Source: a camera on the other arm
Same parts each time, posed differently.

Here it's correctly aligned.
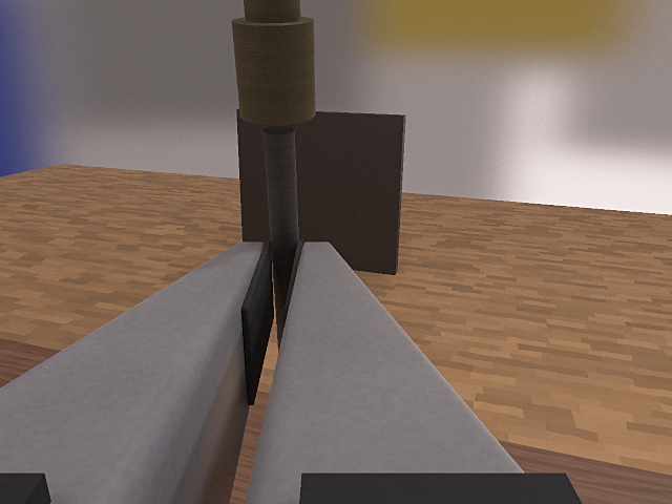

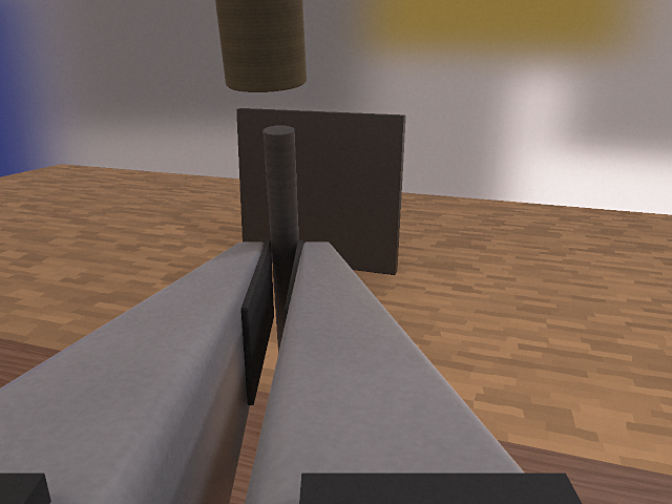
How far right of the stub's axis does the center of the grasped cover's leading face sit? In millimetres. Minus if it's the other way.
-2
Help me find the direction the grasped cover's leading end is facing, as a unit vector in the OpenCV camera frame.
[0.03, 0.87, 0.49]

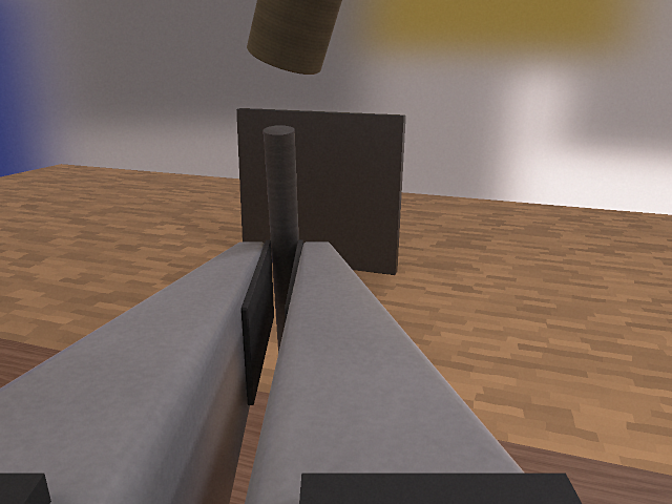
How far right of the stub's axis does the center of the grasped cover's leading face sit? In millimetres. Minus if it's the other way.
2
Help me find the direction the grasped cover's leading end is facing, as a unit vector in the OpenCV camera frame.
[-0.31, 0.80, 0.52]

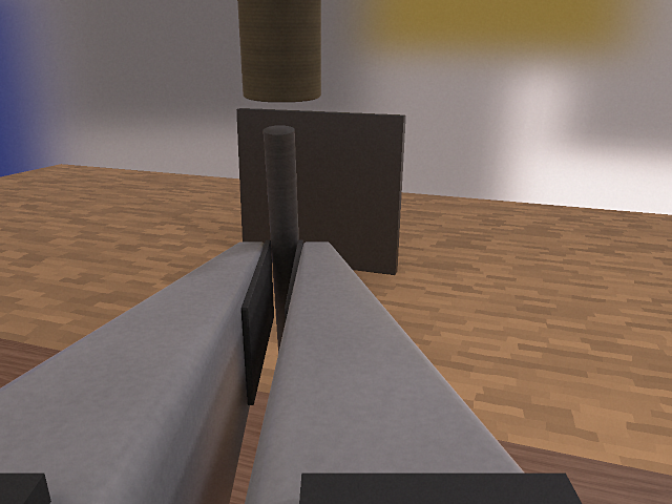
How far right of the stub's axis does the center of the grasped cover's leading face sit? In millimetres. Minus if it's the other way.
1
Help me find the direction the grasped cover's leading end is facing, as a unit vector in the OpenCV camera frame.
[-0.01, 0.91, 0.41]

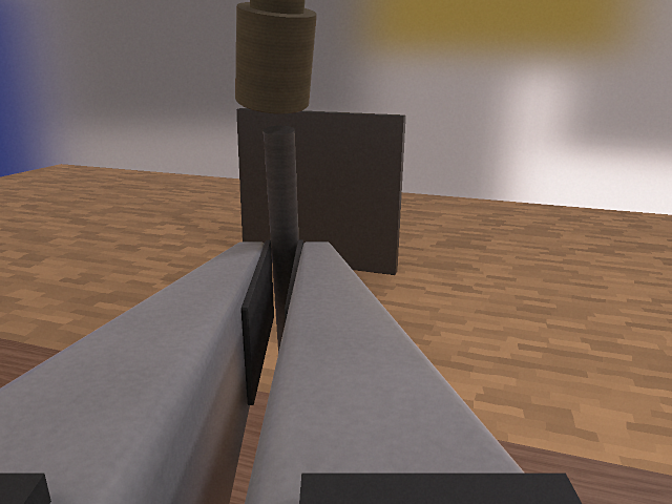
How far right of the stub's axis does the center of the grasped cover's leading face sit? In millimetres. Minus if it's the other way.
-1
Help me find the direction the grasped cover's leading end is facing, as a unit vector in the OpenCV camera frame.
[-0.11, 0.84, 0.53]

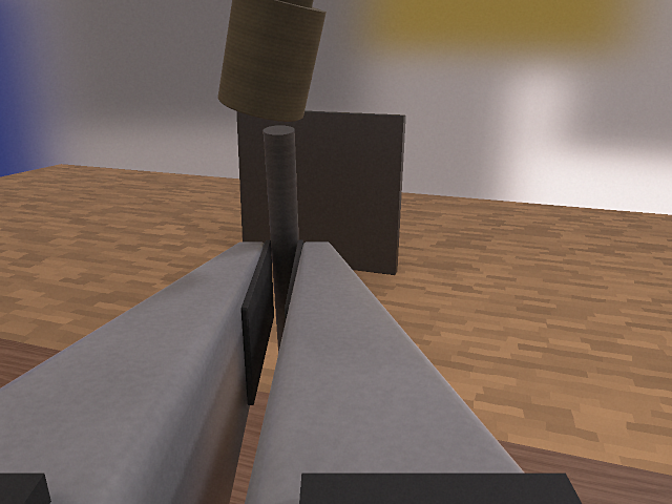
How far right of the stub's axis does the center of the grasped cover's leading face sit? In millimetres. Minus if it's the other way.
-3
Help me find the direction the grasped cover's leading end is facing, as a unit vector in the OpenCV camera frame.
[-0.24, 0.87, 0.42]

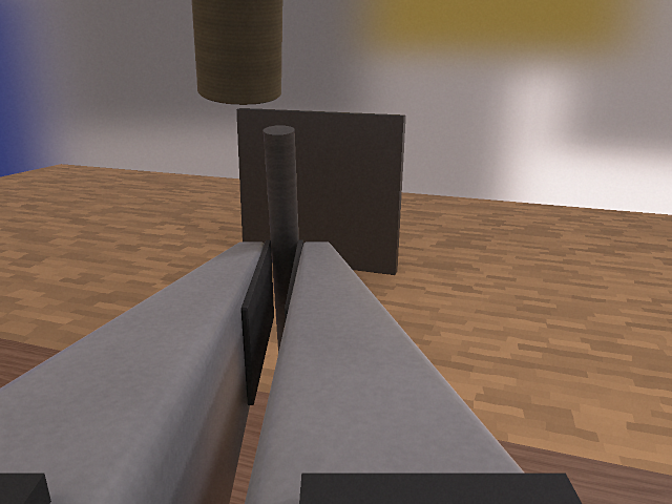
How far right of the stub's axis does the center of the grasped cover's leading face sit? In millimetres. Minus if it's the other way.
-6
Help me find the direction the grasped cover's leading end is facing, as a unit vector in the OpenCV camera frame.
[-0.07, 0.85, 0.52]

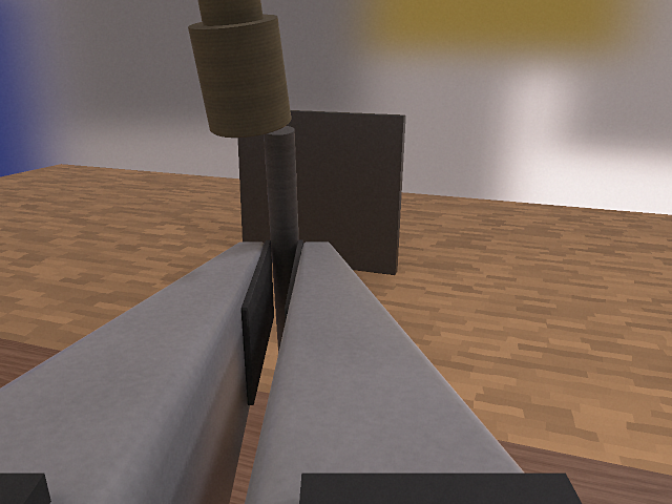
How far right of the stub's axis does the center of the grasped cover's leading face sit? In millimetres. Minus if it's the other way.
-5
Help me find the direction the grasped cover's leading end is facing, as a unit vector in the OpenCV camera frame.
[0.09, 0.86, 0.50]
